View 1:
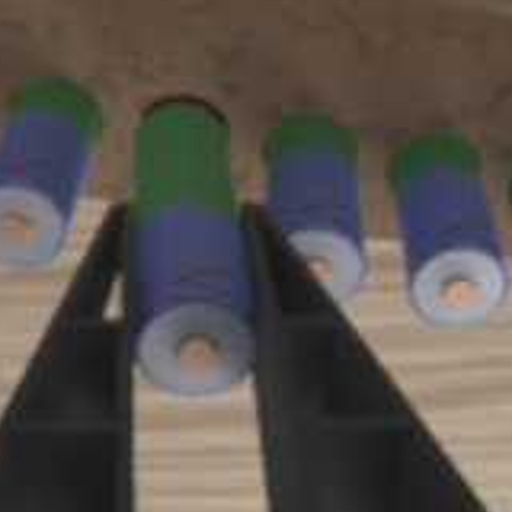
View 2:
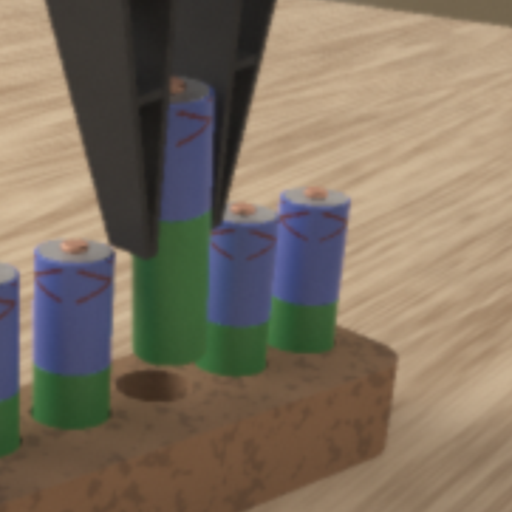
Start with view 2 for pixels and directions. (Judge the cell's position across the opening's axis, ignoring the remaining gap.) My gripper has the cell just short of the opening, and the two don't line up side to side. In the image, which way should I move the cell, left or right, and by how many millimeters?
Left, 2.5 mm
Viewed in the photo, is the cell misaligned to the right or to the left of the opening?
Right
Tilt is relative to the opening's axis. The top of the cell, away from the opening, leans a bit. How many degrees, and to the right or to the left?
3° to the left
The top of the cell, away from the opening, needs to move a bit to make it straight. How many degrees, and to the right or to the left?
3° to the right
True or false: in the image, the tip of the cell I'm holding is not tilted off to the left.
True
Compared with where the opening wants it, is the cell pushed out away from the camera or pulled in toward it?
Pulled in
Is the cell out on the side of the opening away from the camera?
No
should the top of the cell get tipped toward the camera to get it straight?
no
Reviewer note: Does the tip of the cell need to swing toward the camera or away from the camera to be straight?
The tip needs to swing 7° toward the camera.
